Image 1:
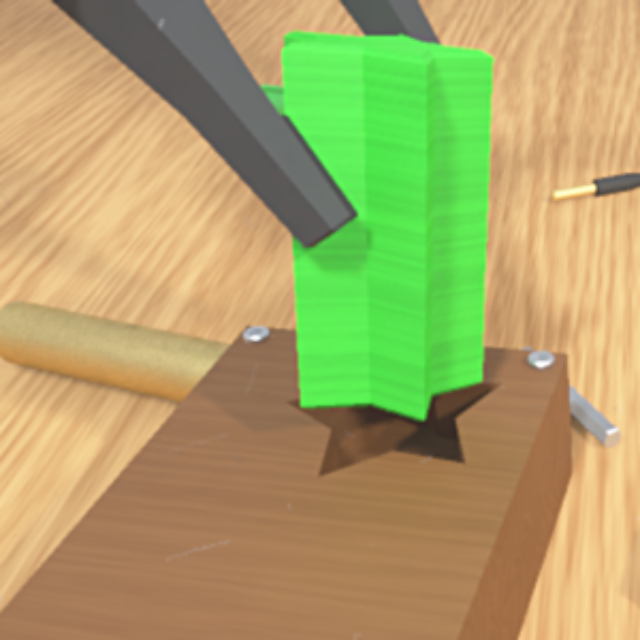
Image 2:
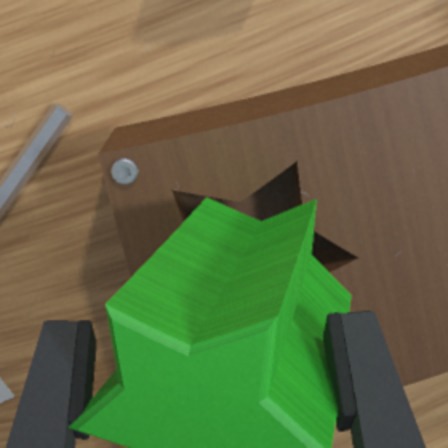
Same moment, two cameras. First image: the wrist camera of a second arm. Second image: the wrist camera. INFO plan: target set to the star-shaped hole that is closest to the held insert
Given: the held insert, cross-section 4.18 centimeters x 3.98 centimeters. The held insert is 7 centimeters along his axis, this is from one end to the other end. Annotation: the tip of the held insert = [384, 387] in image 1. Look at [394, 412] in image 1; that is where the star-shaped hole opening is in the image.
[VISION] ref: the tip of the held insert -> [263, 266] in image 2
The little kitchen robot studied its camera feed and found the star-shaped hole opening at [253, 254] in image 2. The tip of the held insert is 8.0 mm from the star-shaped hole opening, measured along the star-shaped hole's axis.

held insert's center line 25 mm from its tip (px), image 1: [382, 277]
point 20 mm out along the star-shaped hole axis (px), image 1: [380, 337]
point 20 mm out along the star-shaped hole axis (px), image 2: [260, 284]
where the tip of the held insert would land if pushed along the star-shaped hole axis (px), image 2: [260, 255]
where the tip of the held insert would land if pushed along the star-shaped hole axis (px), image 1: [389, 416]
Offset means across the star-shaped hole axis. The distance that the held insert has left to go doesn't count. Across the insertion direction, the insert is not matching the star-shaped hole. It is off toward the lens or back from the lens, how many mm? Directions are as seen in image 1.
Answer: Toward the lens, 1.1 mm.
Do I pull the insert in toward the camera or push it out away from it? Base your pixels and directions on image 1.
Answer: Push it out away from the camera, 1.1 mm.
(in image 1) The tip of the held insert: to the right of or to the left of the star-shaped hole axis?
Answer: left
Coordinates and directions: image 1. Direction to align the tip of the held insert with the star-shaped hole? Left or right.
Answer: right
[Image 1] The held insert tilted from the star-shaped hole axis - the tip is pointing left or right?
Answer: left
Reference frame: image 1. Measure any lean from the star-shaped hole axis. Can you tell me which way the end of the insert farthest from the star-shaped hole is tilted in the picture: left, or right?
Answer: Right
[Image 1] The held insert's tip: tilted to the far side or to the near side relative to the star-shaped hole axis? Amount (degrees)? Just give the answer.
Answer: 10° to the near side
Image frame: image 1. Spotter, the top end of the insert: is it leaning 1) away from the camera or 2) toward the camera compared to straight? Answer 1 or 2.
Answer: 1
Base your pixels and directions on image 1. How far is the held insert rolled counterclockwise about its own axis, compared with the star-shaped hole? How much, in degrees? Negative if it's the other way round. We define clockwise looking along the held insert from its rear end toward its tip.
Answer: -12
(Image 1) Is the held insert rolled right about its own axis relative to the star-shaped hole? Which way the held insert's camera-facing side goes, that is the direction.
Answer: no
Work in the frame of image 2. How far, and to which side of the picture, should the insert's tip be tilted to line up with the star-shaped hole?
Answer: 13° to the left
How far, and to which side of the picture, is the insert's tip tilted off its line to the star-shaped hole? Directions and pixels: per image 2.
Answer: 13° to the right
